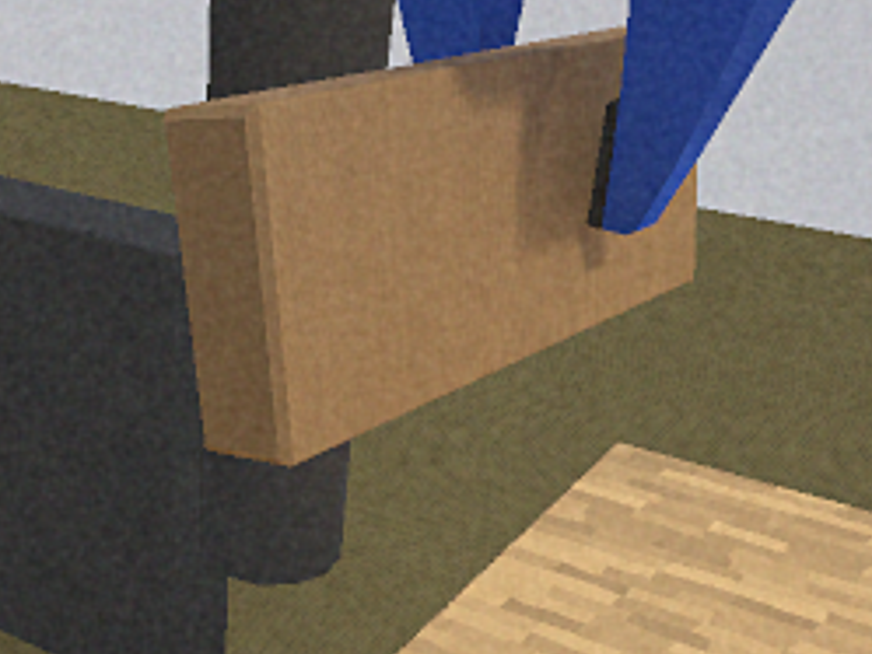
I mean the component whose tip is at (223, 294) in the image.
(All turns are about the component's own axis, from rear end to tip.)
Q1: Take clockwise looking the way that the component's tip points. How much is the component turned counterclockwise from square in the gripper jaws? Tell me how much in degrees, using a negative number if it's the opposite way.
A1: -11
